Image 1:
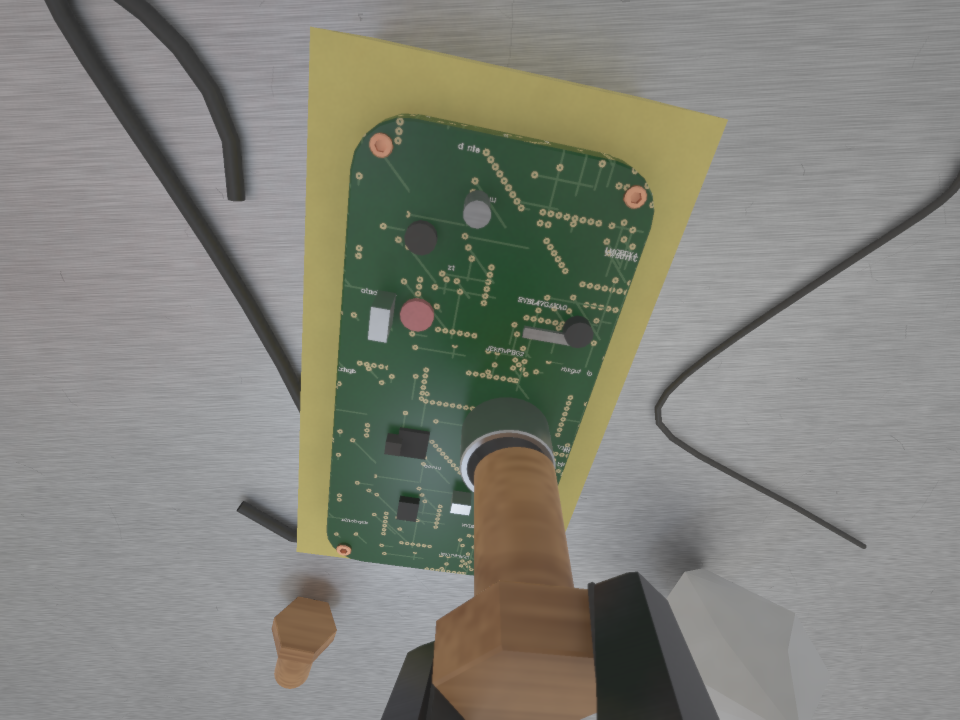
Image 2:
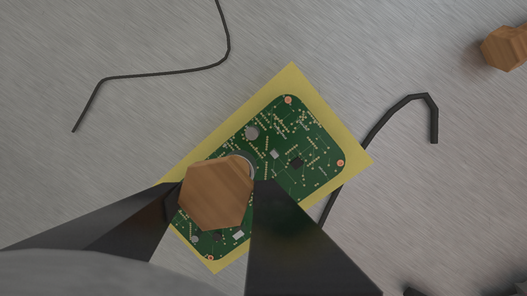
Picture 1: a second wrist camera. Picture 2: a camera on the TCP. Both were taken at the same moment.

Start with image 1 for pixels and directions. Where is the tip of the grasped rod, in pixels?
[514, 475]
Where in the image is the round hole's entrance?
[507, 469]
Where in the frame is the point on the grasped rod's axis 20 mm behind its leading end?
[521, 555]
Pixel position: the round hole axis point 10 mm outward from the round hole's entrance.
[509, 502]
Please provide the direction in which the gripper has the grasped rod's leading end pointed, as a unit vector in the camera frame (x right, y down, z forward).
[-0.01, -0.59, 0.81]
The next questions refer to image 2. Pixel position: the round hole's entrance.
[235, 172]
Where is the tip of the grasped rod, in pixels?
[233, 170]
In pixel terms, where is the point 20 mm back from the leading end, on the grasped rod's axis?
[226, 180]
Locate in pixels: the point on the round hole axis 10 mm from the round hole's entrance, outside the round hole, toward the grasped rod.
[231, 179]
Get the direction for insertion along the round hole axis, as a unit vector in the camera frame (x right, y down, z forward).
[0.12, -0.23, 0.97]
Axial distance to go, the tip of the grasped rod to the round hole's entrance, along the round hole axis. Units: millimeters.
1.0 mm
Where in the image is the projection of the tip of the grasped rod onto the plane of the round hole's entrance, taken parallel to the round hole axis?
[234, 169]
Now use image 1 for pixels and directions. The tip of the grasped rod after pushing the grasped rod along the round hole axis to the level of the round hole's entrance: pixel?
[514, 472]
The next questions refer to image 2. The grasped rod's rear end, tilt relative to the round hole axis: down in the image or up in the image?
Up
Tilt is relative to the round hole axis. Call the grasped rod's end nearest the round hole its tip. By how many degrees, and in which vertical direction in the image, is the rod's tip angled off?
5° down
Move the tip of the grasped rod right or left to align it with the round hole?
Right
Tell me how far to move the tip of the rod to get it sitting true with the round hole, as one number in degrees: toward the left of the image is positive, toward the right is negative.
-3°
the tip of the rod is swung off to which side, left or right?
left
